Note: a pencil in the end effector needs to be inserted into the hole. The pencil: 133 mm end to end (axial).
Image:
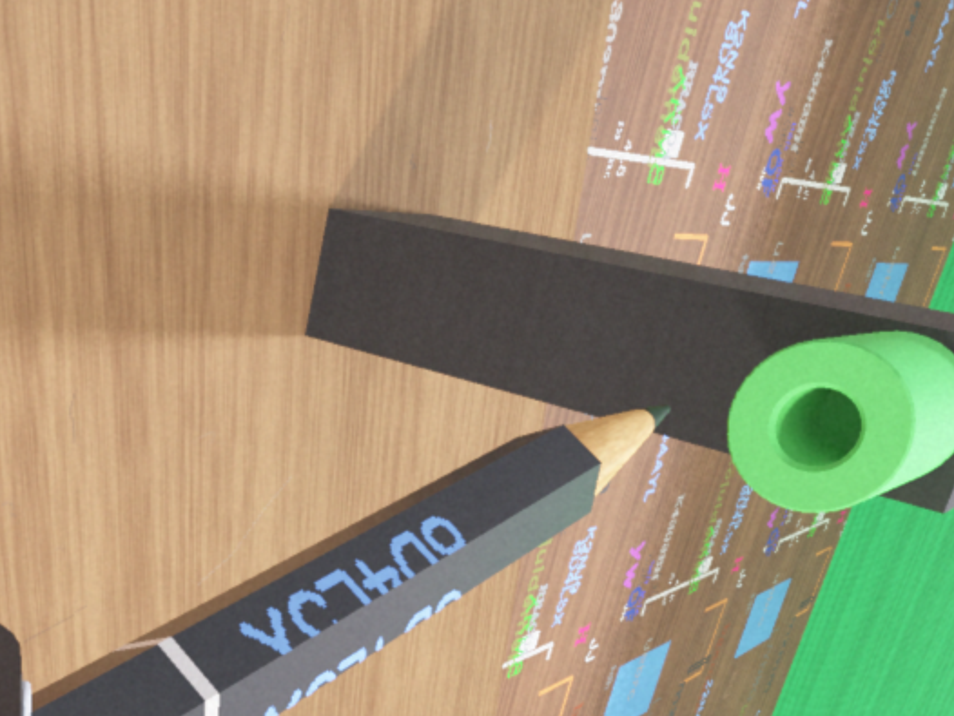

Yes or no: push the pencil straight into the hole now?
No. Swing the pencil's rear end 9.5° toward the top of the picture and 4.9° to the near side, pivoting on its leading end. Shift the pencil 6.9 mm toward the bottom of the picture and 3.9 mm to the far side. Then guide it straight in.

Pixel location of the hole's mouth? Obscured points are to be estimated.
(815, 427)

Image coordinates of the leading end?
(665, 408)

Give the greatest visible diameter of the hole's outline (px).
87 px

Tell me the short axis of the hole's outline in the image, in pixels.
78 px

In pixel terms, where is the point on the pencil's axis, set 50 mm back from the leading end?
(423, 550)

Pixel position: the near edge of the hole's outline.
(859, 417)

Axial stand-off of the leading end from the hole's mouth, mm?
64.7 mm

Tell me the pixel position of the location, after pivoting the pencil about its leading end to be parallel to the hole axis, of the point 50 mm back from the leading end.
(438, 451)

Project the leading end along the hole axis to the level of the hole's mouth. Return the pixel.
(835, 376)

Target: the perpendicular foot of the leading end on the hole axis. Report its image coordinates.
(644, 474)
